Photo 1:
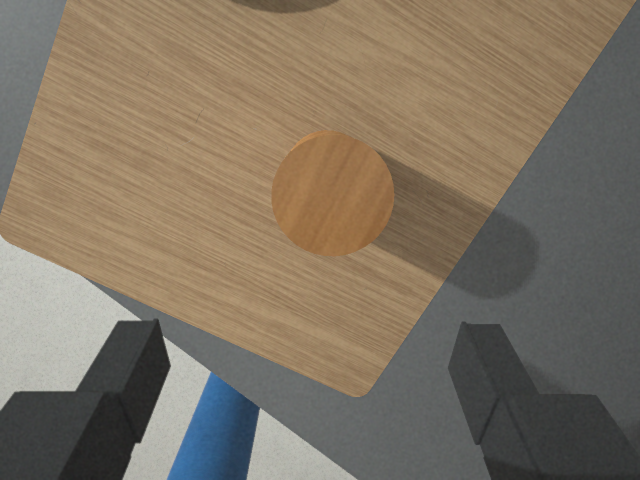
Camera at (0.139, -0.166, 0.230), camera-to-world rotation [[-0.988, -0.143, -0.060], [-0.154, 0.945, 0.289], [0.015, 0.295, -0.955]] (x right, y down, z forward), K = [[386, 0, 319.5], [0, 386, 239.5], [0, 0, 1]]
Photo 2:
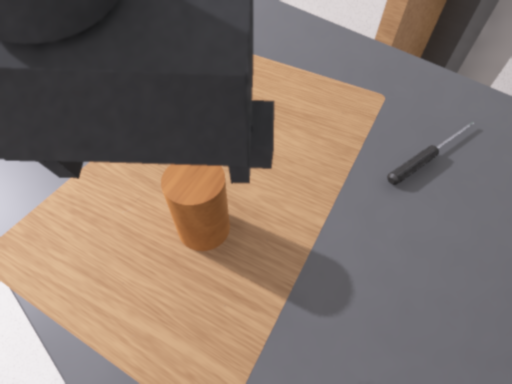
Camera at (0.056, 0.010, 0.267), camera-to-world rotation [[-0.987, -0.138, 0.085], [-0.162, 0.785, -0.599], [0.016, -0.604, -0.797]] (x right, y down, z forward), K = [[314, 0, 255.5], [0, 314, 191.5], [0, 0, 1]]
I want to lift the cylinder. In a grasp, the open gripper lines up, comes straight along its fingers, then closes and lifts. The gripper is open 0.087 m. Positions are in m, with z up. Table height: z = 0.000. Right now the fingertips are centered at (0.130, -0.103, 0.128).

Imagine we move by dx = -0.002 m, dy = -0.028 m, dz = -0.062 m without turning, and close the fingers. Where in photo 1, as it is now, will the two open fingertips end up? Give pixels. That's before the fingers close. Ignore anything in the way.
(224, 208) and (424, 211)

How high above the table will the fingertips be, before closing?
0.067 m

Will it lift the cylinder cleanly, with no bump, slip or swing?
Yes.
